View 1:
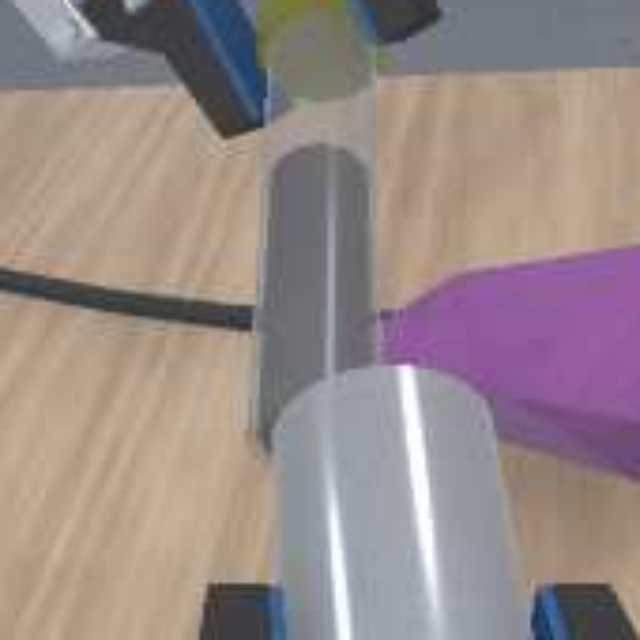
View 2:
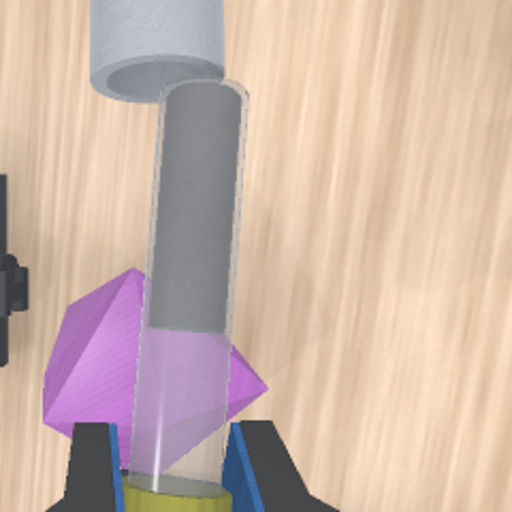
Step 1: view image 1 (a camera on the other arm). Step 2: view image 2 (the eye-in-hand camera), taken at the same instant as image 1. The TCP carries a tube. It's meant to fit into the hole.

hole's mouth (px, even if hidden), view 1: (381, 433)
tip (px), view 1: (314, 445)
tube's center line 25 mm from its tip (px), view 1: (317, 290)
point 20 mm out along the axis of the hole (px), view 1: (367, 310)
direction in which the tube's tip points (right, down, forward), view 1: [-0.06, 0.79, -0.62]
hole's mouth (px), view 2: (156, 81)
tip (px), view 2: (204, 91)
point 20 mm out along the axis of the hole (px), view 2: (157, 183)
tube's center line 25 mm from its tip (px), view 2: (194, 218)
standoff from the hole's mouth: 2.1 mm
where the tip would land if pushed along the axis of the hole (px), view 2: (204, 80)
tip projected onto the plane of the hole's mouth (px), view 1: (315, 459)
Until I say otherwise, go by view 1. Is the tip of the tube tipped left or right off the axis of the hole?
left
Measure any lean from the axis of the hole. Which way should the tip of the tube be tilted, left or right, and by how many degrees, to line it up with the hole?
Right, 4 degrees
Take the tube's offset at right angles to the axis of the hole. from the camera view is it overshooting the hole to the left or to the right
to the left
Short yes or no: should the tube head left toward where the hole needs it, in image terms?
No
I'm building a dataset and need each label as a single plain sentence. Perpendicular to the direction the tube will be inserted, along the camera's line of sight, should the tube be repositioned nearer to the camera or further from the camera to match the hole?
It should be repositioned nearer to the camera.
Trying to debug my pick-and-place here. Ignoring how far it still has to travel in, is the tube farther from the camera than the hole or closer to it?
Farther
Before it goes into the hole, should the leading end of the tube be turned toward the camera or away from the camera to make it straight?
toward
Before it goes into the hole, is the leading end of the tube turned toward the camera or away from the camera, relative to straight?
away
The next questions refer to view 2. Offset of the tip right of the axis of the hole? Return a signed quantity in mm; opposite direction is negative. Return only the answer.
9.1
